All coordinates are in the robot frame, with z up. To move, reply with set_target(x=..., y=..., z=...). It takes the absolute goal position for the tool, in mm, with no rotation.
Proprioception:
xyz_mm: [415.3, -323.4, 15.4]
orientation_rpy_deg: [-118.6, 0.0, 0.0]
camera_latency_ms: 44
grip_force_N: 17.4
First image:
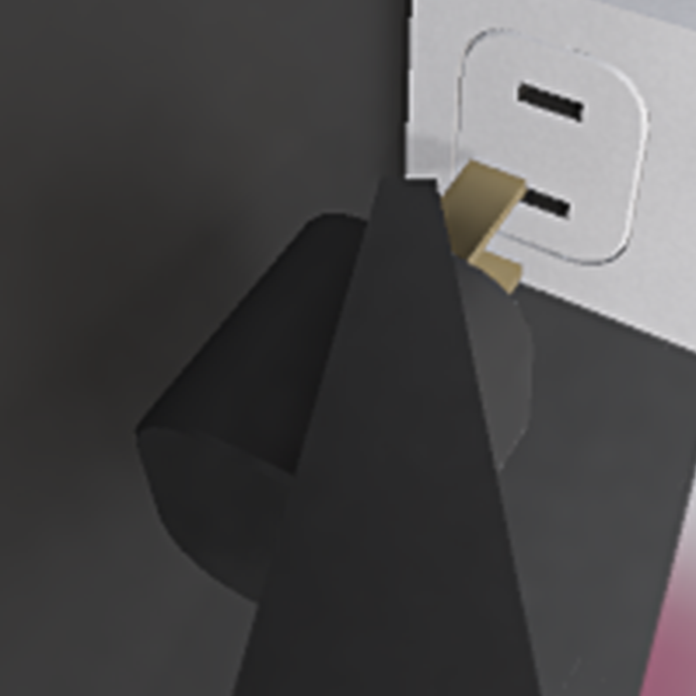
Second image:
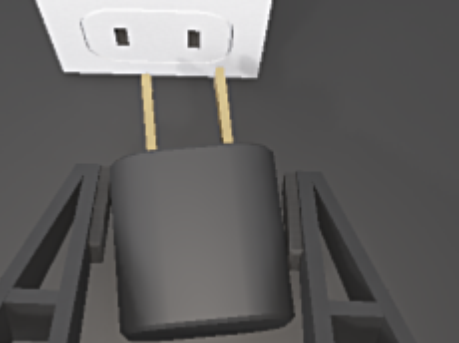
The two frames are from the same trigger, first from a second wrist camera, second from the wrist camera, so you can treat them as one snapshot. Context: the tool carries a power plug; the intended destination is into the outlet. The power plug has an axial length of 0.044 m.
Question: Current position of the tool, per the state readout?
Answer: [415.3, -323.4, 15.4]
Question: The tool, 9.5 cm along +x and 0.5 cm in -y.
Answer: set_target(x=510.3, y=-328.4, z=15.4)
